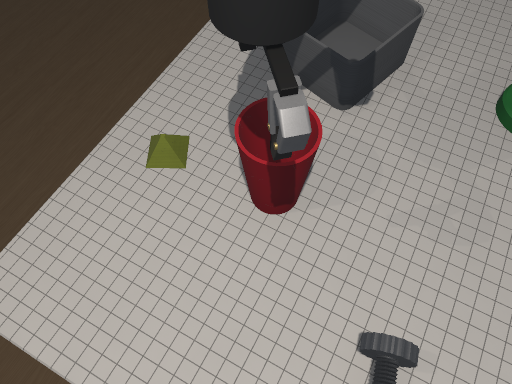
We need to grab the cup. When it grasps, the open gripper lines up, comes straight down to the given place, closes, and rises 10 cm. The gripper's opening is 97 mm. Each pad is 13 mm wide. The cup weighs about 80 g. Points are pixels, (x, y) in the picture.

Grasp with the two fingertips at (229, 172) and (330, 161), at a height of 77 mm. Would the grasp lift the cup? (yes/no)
yes
